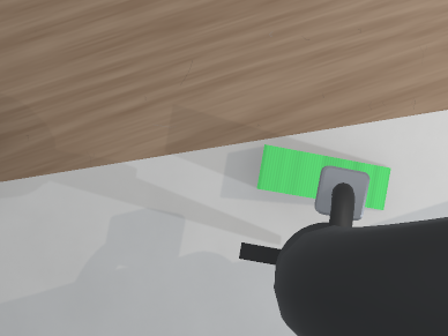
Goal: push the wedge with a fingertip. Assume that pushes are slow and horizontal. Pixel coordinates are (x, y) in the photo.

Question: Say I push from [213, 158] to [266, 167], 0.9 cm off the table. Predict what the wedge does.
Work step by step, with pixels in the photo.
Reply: In the photo, it goes mostly right.
The center of mass is at [306, 174].
The push's line passes through the center of mass.
Pushing right, through the center of mass, slides it with almost no turn.
Answer: It slides along with almost no turn.
